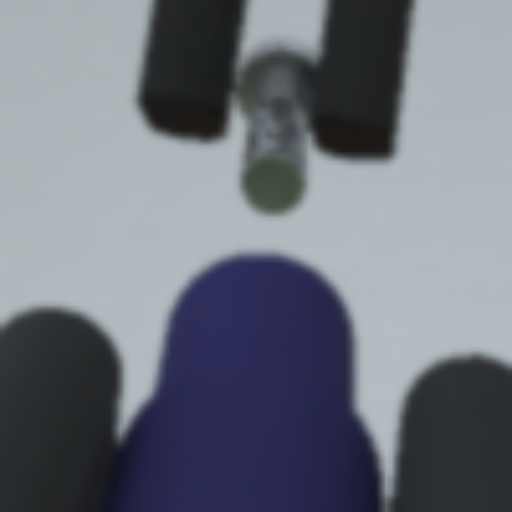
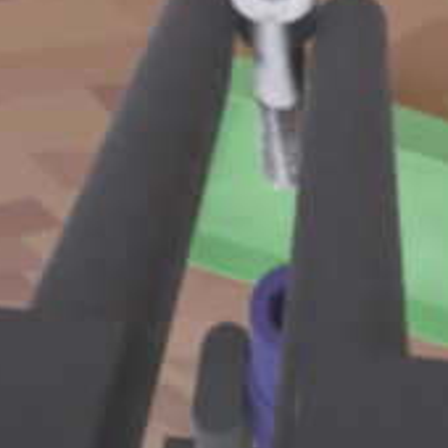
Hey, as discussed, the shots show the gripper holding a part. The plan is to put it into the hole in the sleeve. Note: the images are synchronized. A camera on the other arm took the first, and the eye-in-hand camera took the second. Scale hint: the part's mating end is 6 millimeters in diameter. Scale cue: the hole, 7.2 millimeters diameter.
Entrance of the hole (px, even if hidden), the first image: (260,340)
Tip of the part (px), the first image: (273,184)
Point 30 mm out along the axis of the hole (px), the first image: (271,205)
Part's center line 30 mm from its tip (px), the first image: (281,94)
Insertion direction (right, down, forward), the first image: [0.00, 0.18, -0.98]
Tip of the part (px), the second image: (285,168)
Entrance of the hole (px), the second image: (293,305)
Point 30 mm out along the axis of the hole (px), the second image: (287,202)
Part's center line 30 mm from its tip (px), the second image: (277,21)
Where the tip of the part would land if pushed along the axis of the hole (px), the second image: (293,301)
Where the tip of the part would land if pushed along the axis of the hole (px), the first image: (259,348)
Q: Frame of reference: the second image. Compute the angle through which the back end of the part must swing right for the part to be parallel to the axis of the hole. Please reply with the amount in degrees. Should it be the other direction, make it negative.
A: 0.0
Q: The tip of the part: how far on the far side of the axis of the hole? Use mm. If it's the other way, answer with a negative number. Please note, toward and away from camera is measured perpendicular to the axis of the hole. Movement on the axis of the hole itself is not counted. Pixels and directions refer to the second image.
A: +0.6
